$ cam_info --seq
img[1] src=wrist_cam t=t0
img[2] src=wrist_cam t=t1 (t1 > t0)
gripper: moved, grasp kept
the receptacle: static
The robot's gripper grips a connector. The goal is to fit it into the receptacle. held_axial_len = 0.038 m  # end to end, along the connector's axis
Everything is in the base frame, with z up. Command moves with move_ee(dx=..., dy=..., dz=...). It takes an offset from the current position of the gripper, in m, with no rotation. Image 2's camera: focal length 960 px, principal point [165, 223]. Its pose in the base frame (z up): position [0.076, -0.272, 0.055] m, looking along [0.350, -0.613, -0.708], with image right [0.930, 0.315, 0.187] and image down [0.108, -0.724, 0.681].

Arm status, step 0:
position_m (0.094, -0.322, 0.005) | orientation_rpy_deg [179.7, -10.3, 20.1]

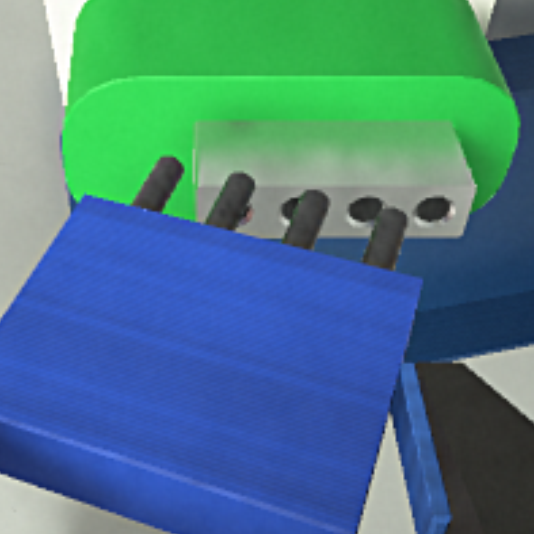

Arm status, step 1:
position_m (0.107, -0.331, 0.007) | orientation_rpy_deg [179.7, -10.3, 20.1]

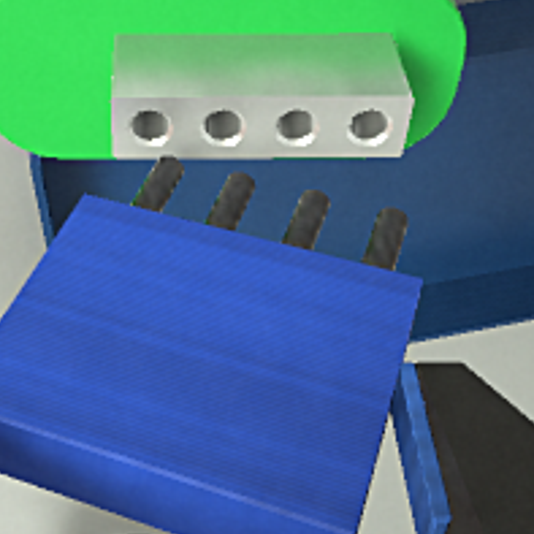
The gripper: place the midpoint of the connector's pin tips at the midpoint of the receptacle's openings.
move_ee(dx=0.000, dy=0.002, dz=-0.009)

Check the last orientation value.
[179.7, -10.3, 20.1]

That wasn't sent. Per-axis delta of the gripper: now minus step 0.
(0.013, -0.009, 0.002)
